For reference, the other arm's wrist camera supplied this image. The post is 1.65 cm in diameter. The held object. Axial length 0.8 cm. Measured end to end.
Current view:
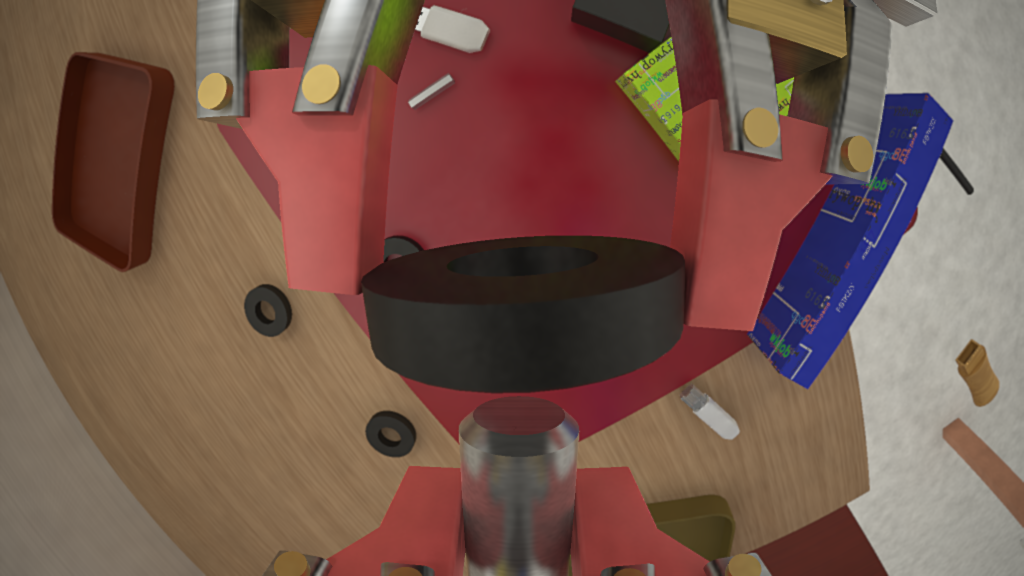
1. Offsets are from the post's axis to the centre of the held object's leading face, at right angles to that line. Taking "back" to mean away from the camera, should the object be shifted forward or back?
back

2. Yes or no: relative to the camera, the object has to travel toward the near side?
No

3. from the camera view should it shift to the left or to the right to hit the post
to the left

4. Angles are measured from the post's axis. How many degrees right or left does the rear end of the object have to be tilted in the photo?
4° right.

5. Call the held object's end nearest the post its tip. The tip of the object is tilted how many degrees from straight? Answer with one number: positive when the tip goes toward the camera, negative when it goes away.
-4°

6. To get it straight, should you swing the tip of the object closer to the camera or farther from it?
closer

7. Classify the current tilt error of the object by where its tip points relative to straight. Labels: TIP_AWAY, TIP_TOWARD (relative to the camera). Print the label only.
TIP_AWAY
